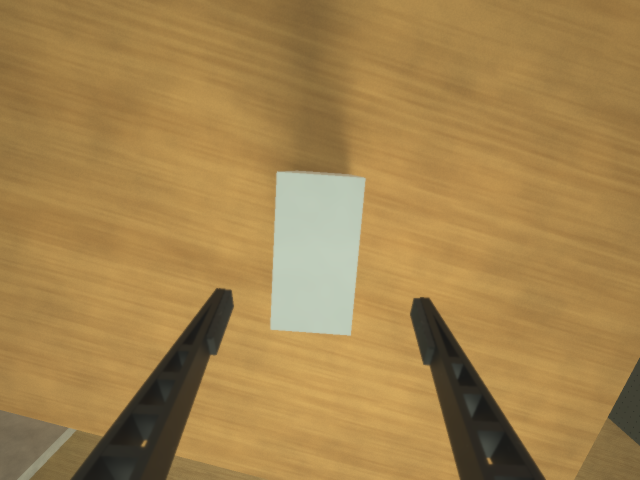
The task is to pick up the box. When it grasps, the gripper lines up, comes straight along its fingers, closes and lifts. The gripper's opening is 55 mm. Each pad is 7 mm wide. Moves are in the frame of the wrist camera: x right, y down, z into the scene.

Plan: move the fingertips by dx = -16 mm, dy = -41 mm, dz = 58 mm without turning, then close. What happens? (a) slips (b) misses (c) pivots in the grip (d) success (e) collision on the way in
e

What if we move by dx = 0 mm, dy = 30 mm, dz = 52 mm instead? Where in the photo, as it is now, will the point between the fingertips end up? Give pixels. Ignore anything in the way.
(321, 345)

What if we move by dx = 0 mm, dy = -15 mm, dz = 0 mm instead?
(322, 251)

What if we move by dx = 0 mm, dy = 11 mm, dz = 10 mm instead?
(321, 329)

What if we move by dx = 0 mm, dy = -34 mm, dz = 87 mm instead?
(321, 212)
